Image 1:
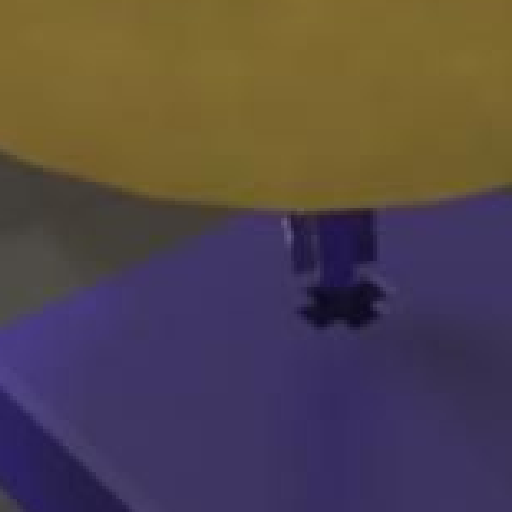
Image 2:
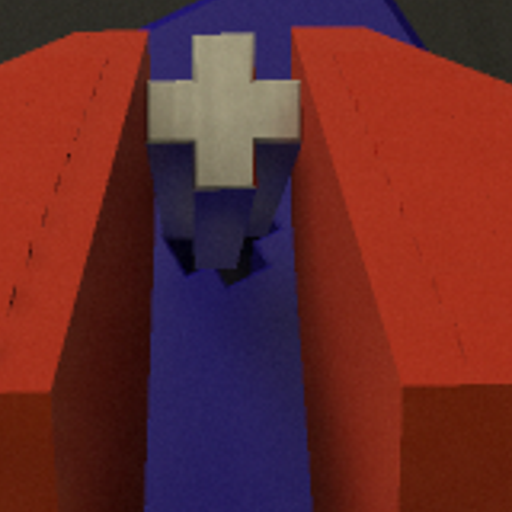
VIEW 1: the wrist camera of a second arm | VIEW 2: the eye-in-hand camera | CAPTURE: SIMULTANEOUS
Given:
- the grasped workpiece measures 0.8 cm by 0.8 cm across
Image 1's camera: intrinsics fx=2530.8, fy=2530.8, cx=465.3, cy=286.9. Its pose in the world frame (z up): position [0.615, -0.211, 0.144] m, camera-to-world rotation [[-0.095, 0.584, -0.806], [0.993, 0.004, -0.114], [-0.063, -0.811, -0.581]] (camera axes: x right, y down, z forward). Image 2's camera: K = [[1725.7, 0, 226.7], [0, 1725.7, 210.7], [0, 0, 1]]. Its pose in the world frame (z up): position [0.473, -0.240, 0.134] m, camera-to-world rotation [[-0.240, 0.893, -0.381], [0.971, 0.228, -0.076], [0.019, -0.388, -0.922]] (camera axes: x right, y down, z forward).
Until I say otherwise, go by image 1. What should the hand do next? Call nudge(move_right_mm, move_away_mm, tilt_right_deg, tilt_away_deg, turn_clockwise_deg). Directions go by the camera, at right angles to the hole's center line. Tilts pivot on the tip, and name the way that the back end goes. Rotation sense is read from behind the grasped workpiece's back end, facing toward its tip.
nudge(0.6, 1.3, -1, 16, -28)
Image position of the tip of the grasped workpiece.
(333, 256)
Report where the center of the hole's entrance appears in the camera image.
(345, 301)
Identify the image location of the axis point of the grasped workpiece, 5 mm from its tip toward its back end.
(329, 222)
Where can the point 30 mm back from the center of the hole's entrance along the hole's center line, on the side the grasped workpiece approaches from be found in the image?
(314, 28)
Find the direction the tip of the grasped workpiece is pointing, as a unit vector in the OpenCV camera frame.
[0.02, 0.62, 0.78]
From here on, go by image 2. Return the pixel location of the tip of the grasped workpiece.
(214, 217)
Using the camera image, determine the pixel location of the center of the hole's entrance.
(222, 232)
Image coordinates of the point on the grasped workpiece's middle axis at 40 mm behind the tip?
(222, 134)
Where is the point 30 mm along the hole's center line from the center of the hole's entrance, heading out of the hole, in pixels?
(229, 59)
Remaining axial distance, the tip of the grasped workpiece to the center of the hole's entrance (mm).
6 mm
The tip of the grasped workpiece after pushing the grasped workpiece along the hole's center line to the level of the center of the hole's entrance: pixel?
(213, 247)
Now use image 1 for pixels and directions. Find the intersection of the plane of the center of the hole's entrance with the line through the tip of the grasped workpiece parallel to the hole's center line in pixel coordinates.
(339, 310)
